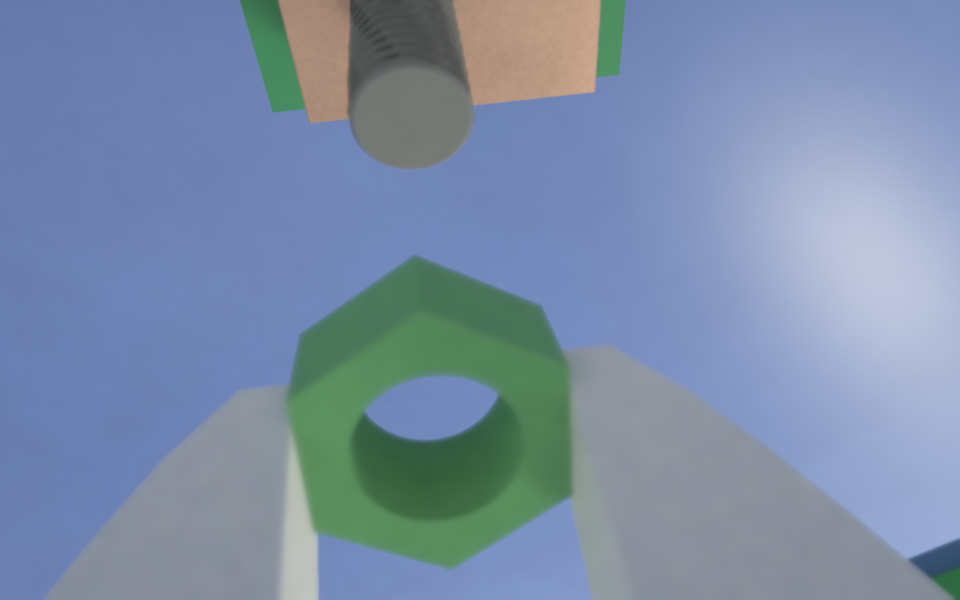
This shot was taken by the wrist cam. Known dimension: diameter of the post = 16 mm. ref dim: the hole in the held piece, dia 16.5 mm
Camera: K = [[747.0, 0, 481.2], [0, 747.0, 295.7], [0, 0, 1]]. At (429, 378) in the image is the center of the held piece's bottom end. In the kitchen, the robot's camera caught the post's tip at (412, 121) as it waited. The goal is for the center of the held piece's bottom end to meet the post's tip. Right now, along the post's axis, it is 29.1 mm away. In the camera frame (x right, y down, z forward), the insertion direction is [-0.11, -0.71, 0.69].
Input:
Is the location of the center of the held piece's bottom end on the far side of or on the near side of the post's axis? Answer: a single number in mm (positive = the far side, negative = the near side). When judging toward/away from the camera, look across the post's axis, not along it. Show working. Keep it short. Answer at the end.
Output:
Leading end at (429, 378), post at (412, 121)
Gap along the axis ≈ 29.1 mm
Pushed straight on, it lands at (414, 210)
Its miss has a component of 89.3 px to the far side
Scale that way ≈ 6.29 px/mm
Offset = 89.3 / 6.29 = 14.2 mm
So: 14.2

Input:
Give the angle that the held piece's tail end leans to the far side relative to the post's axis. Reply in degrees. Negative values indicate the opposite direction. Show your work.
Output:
If it were straight, the held piece would be seen about 52° from end-on
It's seen about 31° from end-on
Its tail end leans 52 - 31 = 21° to the near side, so its leading end points to the far side
So: -21

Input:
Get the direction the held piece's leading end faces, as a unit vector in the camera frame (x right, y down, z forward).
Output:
[-0.12, -0.41, 0.90]

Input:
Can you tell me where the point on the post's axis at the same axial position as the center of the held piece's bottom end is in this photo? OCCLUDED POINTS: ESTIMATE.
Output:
(427, 287)
